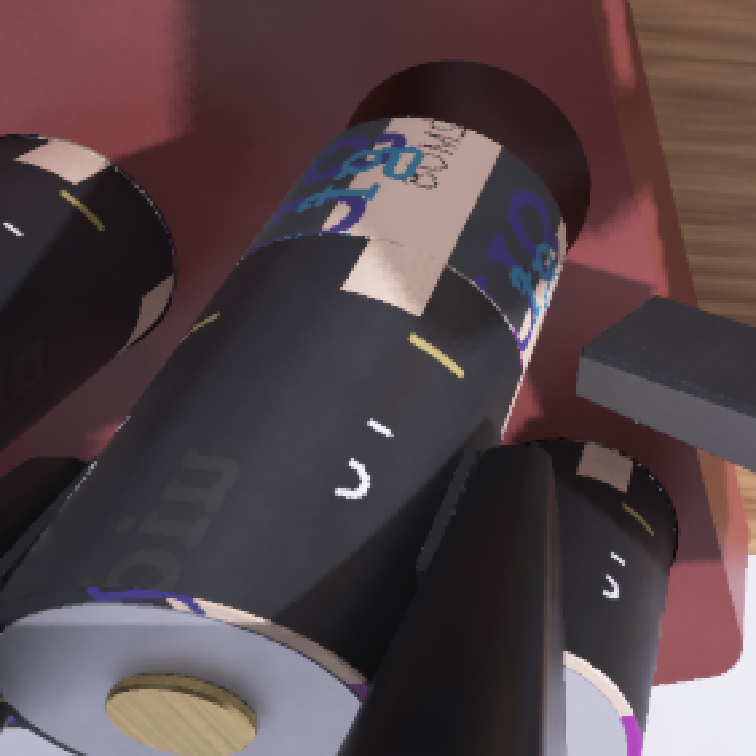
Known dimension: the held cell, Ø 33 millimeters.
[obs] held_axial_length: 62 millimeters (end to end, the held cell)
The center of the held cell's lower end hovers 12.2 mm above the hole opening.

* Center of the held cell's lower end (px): (437, 222)
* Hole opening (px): (465, 181)
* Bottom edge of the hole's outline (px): (478, 293)
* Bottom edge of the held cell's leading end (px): (464, 315)
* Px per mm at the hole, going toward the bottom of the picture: 6.9
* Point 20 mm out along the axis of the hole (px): (417, 239)
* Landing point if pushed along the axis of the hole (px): (465, 188)
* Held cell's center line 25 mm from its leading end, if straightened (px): (362, 314)
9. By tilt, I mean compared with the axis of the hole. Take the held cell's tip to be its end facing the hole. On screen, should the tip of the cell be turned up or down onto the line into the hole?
down
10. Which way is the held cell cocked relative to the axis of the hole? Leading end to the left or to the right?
Right
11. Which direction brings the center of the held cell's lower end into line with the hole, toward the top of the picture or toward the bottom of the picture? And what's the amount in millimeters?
1 mm up
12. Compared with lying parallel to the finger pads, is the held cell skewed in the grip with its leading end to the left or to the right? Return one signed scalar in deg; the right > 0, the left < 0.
4
